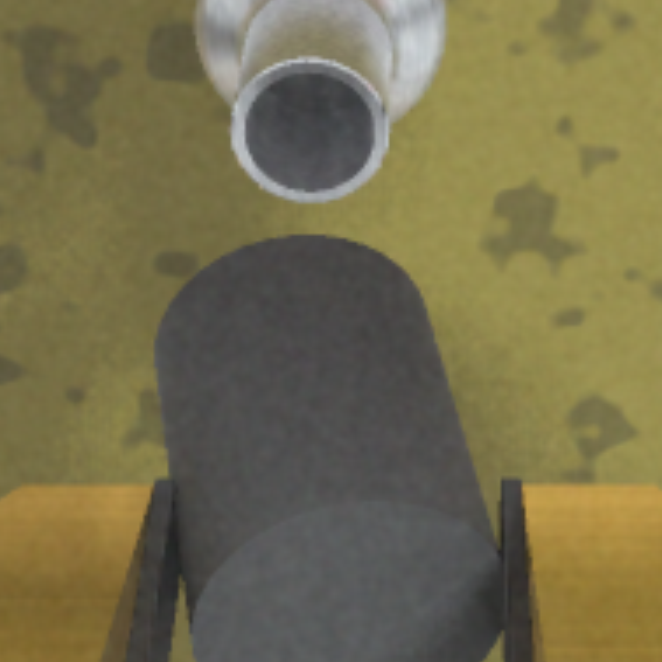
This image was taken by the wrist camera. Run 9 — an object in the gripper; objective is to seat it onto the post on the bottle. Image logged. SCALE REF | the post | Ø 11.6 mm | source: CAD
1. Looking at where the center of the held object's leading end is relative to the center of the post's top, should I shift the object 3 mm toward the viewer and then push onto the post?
Not yet. Swing the object's tail end 11° to the left and 9° toward the viewer, pivoting on its leading end. Then make that move, and guide it straight on.

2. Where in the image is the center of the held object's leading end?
(292, 343)

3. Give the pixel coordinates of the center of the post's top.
(309, 133)

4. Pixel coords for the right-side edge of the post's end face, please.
(388, 141)

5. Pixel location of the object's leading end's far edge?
(277, 447)

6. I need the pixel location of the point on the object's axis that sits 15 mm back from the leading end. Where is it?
(328, 509)

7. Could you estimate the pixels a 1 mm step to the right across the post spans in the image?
13.8

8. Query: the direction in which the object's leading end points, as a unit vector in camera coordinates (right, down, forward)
[-0.17, -0.57, 0.80]

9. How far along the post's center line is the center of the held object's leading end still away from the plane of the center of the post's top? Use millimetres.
25 mm

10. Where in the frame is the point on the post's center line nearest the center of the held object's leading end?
(292, 300)

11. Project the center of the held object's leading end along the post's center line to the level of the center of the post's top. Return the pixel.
(309, 171)
